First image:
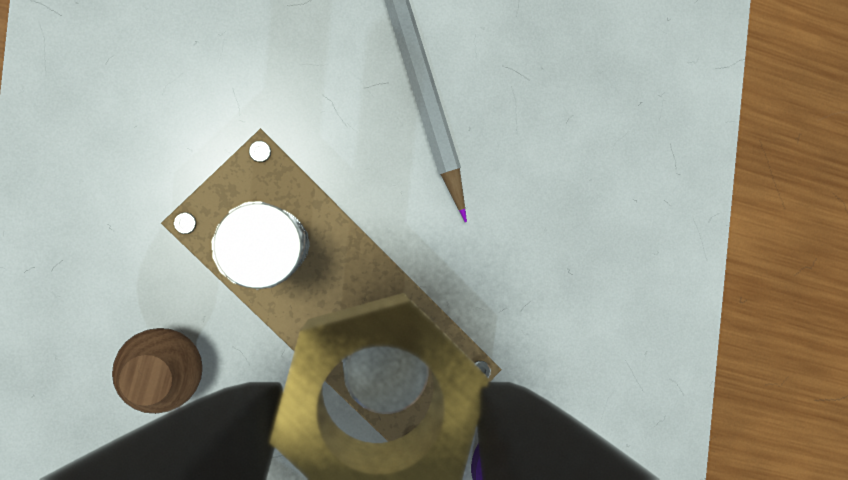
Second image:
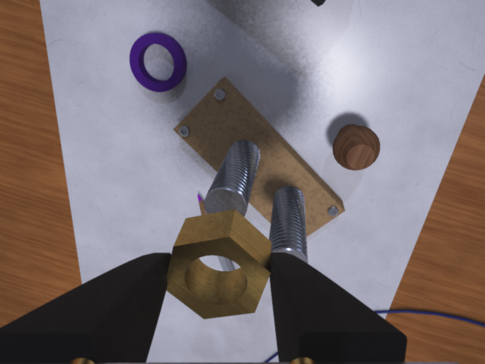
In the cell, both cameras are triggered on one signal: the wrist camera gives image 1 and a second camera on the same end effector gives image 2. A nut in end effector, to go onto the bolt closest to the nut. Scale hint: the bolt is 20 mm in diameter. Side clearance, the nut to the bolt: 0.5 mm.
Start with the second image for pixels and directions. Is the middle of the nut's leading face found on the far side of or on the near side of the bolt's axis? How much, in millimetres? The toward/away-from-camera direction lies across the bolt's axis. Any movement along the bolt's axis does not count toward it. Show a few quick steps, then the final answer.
The second image: leading end at [222, 249], bolt at [224, 207]
The first image: leading end at [378, 387], bolt at [387, 372]
Let g be the gap along the axis, d the offset away from the second image's camera, and s the offset to the right in the second image
s ≈ 4.7 mm
In the second image it looks 14.8 mm out along the axis: 0.53 g + 0.85 d - 0.03 s = 14.8
In the first image it looks 1.7 mm out along the axis: 0.22 g - 0.73 d - 0.65 s = 1.7
Solving: g = 26.0 mm, d = 1.3 mm
So: far side, 1.3 mm

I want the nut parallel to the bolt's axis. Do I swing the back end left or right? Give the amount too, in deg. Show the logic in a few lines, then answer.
Leading end at [222, 249]
10 mm back along its center line: [218, 266]
If it were straight, that would be at [217, 266]
The difference has a component of 1.5 px right
At about 2.88 px/mm, that's 1.5 / 2.88 = 0.5 mm
Its back end leans asin(0.5 / 10) = 3° that way, so its leading end points left
So: left, 3 degrees

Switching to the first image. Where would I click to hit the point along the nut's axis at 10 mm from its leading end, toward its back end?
[379, 400]

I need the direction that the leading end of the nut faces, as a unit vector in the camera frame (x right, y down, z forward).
[-0.09, 0.00, 1.00]

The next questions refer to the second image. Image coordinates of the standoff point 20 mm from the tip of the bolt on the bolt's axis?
[215, 233]

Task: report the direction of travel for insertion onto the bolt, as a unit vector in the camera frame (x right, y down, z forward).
[0.14, -0.43, 0.89]

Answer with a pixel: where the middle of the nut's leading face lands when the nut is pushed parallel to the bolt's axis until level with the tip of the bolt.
[234, 213]

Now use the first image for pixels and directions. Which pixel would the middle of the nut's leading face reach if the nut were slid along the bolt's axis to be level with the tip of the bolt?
[369, 362]

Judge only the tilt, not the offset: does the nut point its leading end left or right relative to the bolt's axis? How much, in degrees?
right, 3 degrees

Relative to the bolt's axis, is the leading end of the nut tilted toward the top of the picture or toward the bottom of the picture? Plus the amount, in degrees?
0 degrees
